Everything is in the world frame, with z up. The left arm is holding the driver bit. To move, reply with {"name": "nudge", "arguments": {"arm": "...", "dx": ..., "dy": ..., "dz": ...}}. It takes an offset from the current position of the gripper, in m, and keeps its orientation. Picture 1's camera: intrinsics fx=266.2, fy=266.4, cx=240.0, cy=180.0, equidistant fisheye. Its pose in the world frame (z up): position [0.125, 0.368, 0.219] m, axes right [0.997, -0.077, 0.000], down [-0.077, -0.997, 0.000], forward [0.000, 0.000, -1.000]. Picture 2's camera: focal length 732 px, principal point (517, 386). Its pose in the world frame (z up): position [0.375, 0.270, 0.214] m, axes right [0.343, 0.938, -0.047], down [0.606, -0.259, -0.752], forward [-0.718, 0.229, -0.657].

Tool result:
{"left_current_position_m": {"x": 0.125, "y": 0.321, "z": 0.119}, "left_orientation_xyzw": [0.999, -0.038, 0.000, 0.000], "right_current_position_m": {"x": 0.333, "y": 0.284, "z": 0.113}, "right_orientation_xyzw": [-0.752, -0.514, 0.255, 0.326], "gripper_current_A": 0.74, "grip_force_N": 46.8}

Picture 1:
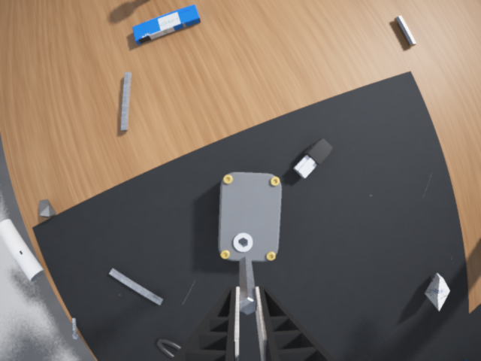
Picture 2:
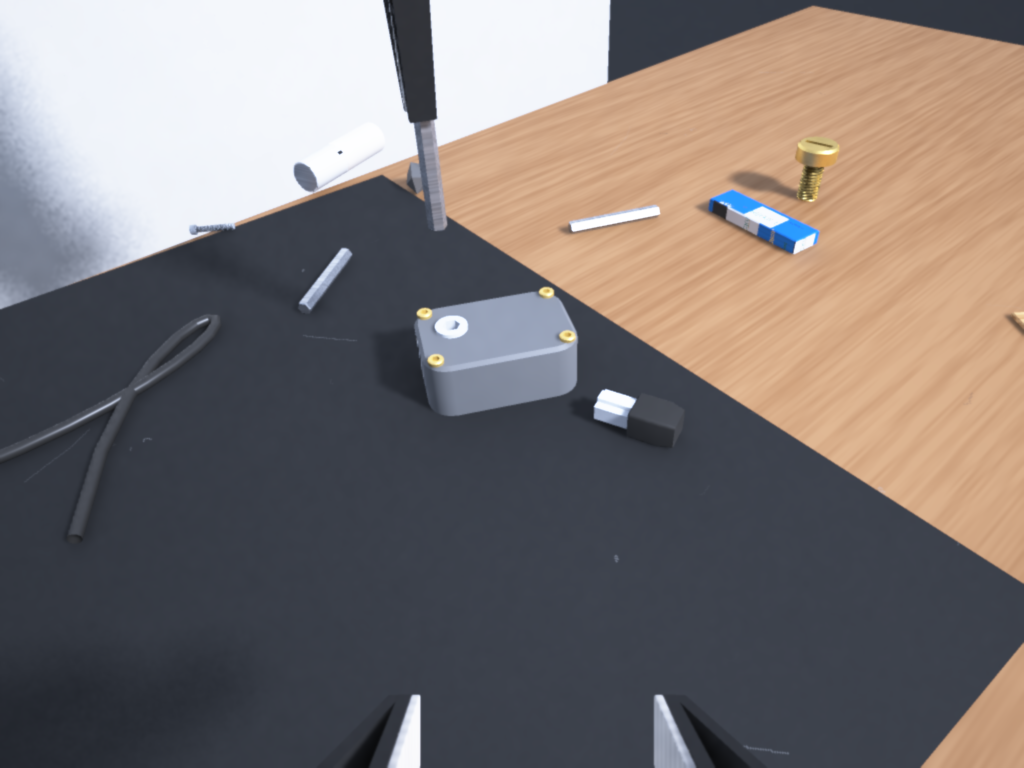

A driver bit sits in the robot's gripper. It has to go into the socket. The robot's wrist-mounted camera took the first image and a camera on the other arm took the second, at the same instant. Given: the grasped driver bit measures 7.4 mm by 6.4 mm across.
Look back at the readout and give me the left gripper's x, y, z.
{"x": 0.125, "y": 0.321, "z": 0.119}
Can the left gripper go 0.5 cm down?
{"name": "nudge", "arguments": {"arm": "left", "dx": 0.000, "dy": 0.000, "dz": -0.005}}
